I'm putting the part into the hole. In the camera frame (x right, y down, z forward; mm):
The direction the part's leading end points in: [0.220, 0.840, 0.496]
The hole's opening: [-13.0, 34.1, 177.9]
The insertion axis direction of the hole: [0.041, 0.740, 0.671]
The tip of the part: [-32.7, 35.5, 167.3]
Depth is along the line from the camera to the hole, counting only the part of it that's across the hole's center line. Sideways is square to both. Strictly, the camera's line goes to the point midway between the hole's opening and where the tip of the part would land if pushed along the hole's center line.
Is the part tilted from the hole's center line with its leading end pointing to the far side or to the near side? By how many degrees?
near side, 13.8°
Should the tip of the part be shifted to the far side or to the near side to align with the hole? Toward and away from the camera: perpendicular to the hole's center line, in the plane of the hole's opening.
far side
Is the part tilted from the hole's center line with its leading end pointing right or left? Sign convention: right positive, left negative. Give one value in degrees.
+7.0
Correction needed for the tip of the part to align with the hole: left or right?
right
